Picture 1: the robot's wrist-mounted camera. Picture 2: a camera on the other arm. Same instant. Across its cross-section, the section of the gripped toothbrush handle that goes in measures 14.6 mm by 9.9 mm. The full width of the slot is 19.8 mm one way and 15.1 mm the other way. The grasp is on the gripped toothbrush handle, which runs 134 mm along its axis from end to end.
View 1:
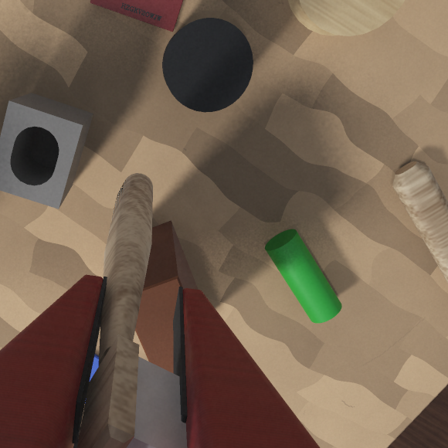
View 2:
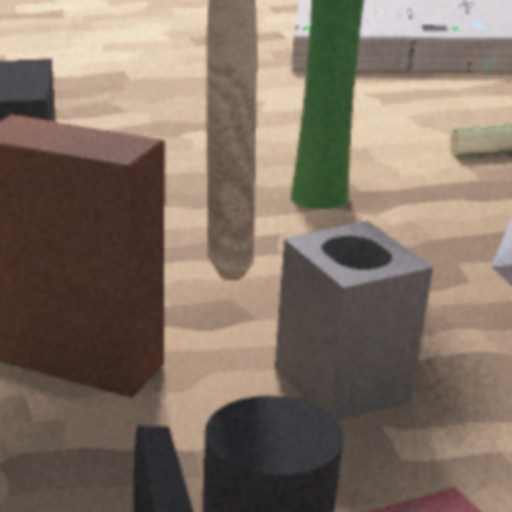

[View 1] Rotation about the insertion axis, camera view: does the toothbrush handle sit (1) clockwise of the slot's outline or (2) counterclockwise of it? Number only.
1
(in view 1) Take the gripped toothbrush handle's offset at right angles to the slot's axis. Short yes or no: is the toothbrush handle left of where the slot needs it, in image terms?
No
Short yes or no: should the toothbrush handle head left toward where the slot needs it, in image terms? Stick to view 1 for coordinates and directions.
Yes
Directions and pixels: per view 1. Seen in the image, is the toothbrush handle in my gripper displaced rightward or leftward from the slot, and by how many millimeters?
Rightward, 33.6 mm
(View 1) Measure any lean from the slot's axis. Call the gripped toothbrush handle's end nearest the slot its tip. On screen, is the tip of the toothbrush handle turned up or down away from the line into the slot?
up
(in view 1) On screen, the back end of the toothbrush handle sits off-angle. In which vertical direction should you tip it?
Up
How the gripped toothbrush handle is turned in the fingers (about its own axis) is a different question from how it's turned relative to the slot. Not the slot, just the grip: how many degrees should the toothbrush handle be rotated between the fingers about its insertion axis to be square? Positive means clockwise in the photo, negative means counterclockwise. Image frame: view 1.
-21°
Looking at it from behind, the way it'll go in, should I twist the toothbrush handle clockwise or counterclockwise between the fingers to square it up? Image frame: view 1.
counterclockwise
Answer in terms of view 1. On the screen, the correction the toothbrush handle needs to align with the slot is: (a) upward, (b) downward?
(a) upward
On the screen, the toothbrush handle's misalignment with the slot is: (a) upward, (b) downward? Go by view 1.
(b) downward
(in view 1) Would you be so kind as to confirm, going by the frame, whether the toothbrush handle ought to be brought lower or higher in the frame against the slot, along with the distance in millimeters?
Higher, 11.0 mm
